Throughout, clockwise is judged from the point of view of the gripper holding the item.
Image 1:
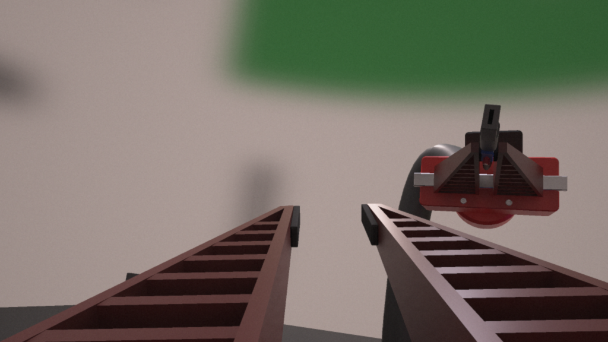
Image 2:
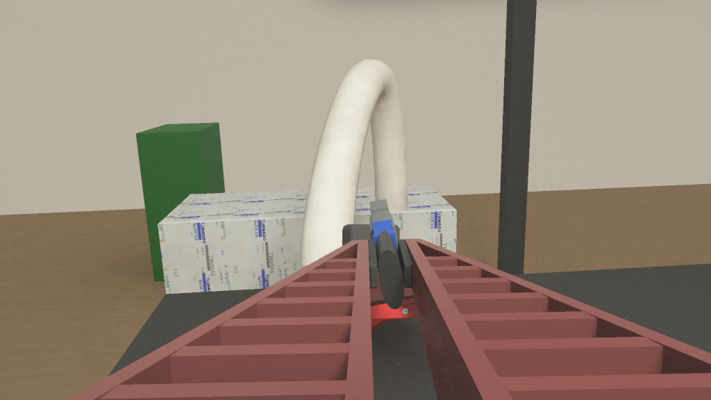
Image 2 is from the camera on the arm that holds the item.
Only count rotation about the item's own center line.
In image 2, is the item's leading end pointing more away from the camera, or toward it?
away
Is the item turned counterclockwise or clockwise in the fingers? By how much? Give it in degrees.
counterclockwise, 7.6°
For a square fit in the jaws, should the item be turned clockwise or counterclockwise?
clockwise
